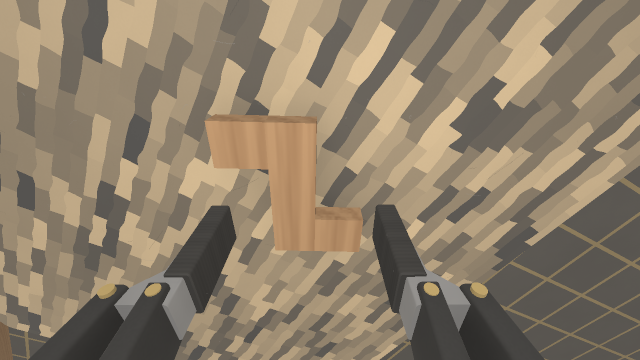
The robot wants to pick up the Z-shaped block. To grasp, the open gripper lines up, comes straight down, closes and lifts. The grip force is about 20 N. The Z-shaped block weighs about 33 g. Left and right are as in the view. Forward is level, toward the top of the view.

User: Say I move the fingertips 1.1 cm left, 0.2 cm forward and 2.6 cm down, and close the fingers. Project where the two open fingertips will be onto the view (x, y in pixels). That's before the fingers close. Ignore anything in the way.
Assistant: [228, 192] and [348, 191]

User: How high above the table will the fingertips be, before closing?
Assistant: 0.9 cm

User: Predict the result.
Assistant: It's held firmly, and lifts cleanly.
